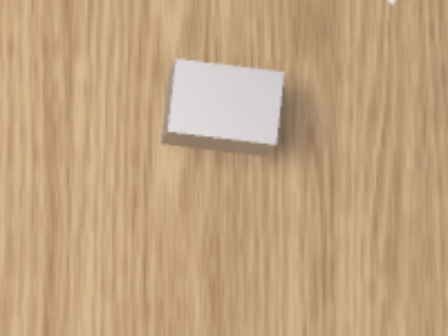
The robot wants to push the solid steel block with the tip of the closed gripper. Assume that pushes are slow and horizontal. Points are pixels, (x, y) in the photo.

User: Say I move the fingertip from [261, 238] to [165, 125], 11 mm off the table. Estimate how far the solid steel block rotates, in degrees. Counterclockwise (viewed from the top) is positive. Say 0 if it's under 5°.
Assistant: -29
